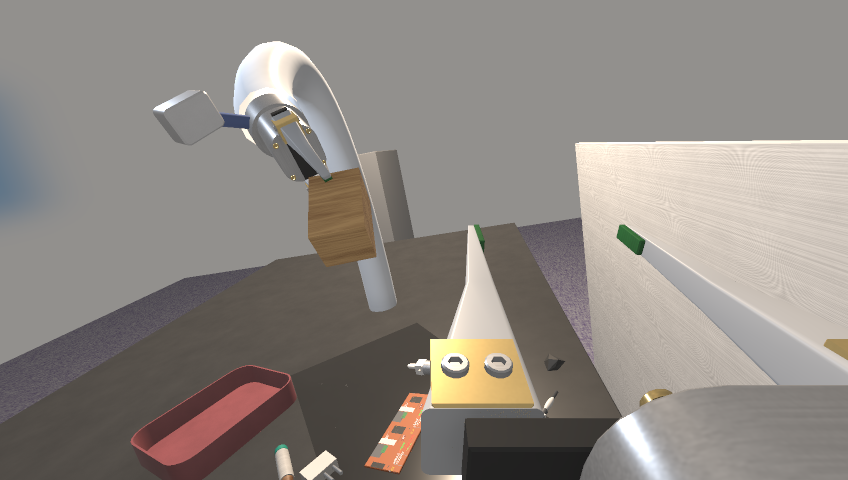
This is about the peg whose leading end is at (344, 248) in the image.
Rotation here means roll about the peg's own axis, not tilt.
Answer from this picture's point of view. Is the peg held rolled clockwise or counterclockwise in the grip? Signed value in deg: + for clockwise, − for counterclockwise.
+5
